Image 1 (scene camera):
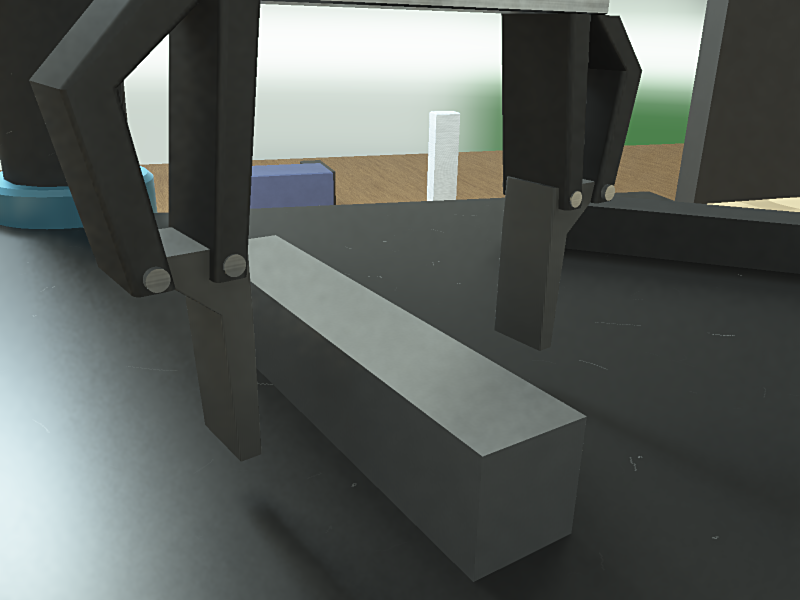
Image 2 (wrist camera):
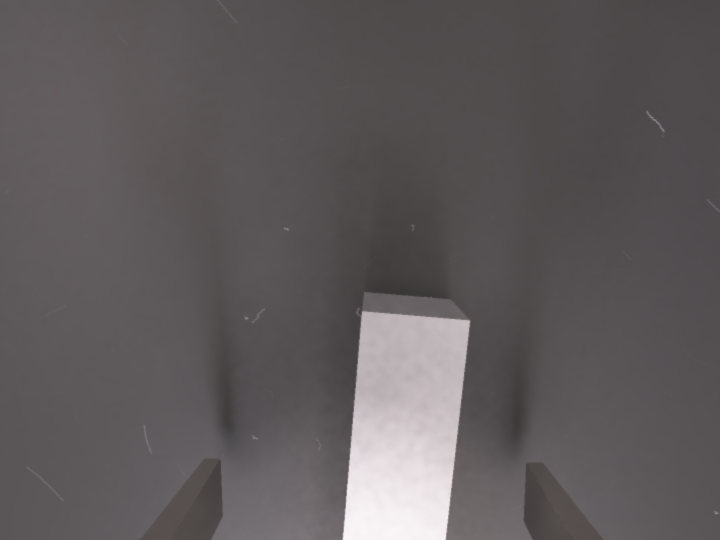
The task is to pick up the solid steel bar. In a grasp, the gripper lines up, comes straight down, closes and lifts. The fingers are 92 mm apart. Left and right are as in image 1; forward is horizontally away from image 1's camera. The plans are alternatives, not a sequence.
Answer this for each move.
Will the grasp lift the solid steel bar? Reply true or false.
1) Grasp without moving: true
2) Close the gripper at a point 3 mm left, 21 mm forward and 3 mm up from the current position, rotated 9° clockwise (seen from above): true
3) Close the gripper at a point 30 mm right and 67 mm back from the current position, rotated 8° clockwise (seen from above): false
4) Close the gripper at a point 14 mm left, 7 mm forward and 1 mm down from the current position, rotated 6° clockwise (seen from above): true
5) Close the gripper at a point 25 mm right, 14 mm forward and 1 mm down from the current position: false
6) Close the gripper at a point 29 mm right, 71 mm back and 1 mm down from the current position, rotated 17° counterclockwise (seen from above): false
